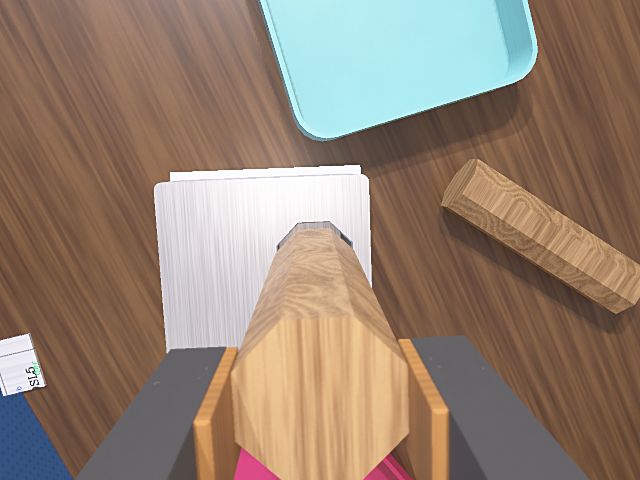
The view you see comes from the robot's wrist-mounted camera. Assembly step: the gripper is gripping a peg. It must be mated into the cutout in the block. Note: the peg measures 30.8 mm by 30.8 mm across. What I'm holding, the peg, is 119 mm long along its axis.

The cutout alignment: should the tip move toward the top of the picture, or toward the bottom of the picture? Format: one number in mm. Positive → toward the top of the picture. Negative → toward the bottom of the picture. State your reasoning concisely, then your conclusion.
Tip at x=315, y=267, cutout at x=315, y=259
Gap along the axis ≈ 15.9 mm
Pushed straight in, it lands at x=313, y=260
Its miss has a component of 1.1 px toward the bottom of the picture
Scale that way ≈ 2.34 px/mm
Offset = 1.1 / 2.34 = 0.5 mm
Final answer: 0.5
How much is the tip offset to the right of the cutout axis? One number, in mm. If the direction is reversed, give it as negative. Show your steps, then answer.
Tip at x=315, y=267, cutout at x=315, y=259
Gap along the axis ≈ 15.9 mm
Pushed straight in, it lands at x=313, y=260
Its miss has a component of 2.1 px to the left
Scale that way ≈ 2.37 px/mm
Offset = 2.1 / 2.37 = 0.9 mm
Final answer: -0.9
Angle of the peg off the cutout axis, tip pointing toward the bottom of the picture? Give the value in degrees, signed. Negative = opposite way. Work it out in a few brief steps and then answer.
Tip at x=315, y=267
50 mm back along its center line: x=316, y=300
If it were straight, that would be at x=324, y=297
The difference has a component of 3.1 px toward the bottom of the picture
At about 3.24 px/mm, that's 3.1 / 3.24 = 1.0 mm
Its back end leans asin(1.0 / 50) = 1° that way, so its tip points toward the top of the picture
Final answer: -1
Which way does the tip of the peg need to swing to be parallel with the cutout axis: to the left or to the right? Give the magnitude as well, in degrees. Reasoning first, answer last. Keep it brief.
Tip at x=315, y=267
50 mm back along its center line: x=316, y=300
If it were straight, that would be at x=324, y=297
The difference has a component of 7.9 px to the left
At about 3.31 px/mm, that's 7.9 / 3.31 = 2.4 mm
Its back end leans asin(2.4 / 50) = 3° that way, so its tip points to the right
Final answer: left, 3°
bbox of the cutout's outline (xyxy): [277, 222, 352, 296]
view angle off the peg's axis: 12°
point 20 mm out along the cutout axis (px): x=318, y=268
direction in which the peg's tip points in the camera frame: [-0.03, -0.15, 0.99]
